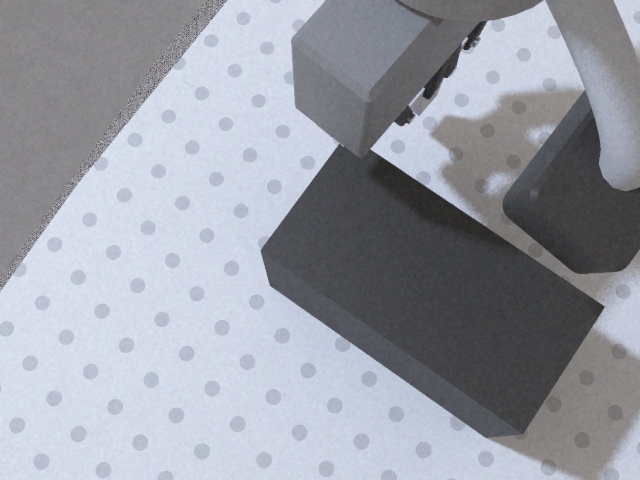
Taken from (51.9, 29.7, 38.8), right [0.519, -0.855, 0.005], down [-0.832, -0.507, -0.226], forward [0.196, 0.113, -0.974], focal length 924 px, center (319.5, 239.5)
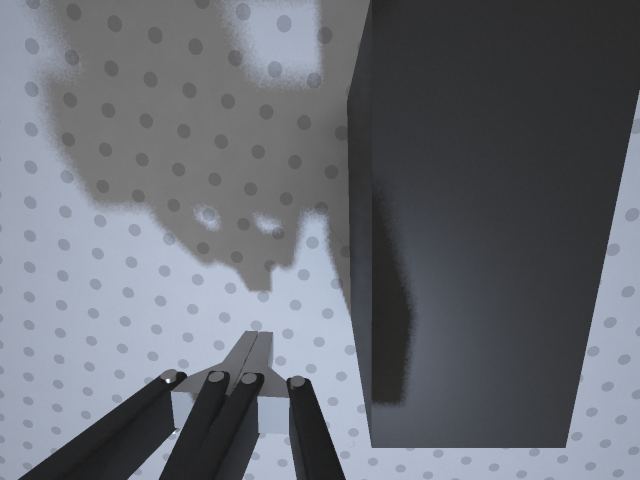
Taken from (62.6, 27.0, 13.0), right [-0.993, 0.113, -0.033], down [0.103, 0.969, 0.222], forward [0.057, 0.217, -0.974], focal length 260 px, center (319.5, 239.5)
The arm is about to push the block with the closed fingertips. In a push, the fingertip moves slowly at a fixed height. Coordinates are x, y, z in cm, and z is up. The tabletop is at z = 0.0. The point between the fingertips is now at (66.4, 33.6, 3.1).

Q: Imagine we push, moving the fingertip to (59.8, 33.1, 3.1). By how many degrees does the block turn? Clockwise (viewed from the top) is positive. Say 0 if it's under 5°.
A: -38

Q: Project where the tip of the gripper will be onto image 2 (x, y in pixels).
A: (412, 322)

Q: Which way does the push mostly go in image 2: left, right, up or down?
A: right

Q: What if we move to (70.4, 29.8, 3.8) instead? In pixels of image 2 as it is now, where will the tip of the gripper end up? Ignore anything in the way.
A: (134, 276)

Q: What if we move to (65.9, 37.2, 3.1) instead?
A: (281, 412)

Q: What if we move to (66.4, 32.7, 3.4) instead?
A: (254, 331)

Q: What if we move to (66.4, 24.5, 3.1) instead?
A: (217, 119)

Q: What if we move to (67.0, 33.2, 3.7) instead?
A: (238, 346)
